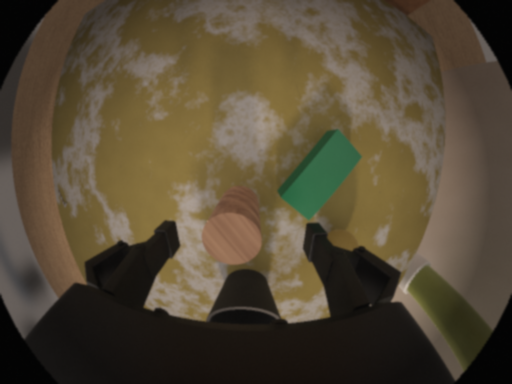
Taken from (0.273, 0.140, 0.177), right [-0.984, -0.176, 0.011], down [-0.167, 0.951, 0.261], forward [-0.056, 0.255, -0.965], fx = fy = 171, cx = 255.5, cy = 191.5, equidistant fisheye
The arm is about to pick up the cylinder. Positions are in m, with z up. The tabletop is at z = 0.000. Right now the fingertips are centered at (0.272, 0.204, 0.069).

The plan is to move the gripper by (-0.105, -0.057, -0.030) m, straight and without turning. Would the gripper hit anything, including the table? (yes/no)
yes

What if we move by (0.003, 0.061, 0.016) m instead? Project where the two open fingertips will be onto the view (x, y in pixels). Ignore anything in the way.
(173, 298) and (282, 305)

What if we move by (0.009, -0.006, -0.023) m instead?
(179, 213) and (289, 215)

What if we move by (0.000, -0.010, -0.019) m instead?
(186, 213) and (301, 214)

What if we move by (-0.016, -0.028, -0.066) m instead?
(218, 183) and (307, 184)

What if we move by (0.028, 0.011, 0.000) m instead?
(149, 237) and (264, 245)

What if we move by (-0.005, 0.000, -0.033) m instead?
(196, 218) and (299, 219)
